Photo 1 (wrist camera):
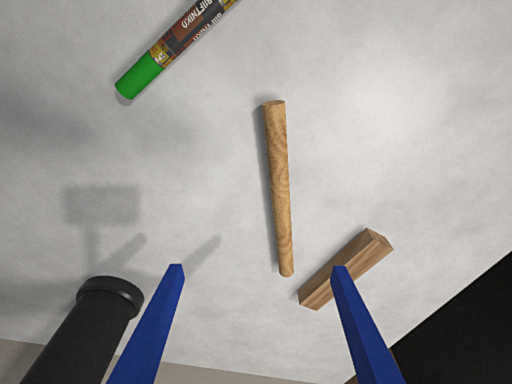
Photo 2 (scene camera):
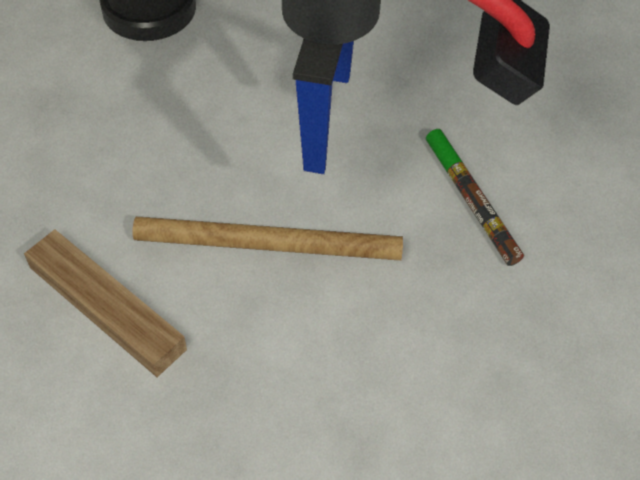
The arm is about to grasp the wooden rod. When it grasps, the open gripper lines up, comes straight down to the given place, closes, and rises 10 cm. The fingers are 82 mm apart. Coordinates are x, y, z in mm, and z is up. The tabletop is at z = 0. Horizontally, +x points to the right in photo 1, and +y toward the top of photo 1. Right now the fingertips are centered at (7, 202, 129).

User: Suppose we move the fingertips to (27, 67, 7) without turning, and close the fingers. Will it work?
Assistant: Yes

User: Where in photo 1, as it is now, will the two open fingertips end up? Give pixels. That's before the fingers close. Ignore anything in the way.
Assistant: (241, 262) and (304, 263)
